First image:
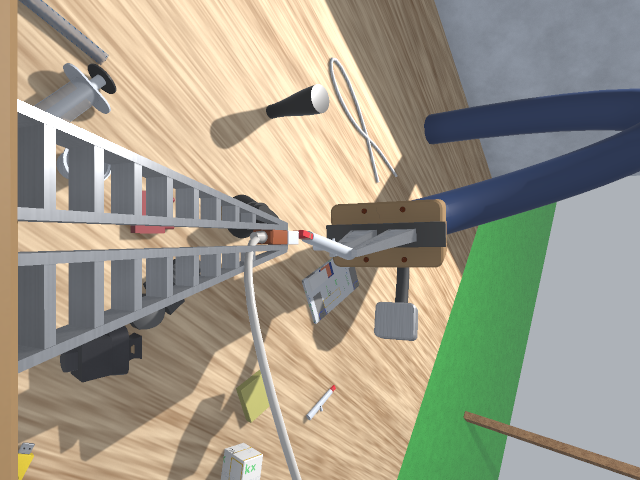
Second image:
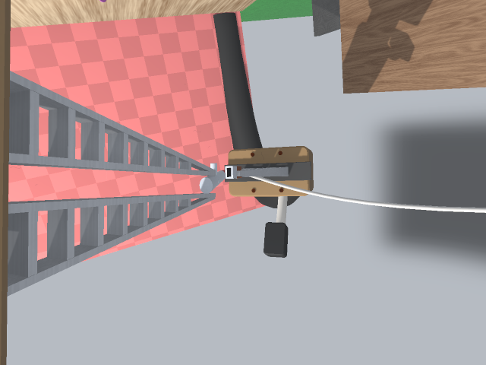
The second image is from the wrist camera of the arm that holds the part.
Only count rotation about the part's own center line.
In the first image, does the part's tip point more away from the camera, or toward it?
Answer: toward

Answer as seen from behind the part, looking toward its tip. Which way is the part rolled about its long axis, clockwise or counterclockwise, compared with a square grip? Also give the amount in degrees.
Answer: 1° counterclockwise

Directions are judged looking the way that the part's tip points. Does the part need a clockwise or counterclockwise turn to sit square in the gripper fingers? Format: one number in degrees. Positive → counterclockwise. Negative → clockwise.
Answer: -1
